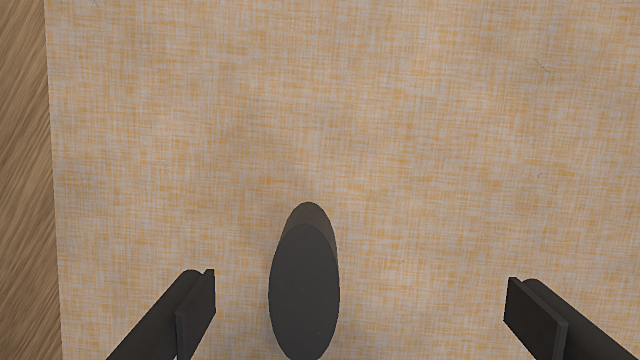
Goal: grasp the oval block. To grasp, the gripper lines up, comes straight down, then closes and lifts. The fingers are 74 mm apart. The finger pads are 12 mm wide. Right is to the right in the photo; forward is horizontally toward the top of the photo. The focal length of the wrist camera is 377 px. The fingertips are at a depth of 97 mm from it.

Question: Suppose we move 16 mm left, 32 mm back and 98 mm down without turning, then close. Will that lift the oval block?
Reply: Yes.

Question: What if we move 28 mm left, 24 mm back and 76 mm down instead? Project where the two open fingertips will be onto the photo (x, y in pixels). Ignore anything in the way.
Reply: (205, 261) and (363, 265)

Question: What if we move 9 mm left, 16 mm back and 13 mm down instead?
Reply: (202, 319) and (451, 326)

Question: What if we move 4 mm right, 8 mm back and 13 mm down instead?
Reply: (241, 296) and (494, 303)

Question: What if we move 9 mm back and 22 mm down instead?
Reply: (236, 283) and (469, 289)

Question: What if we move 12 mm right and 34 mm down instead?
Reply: (277, 245) and (493, 251)
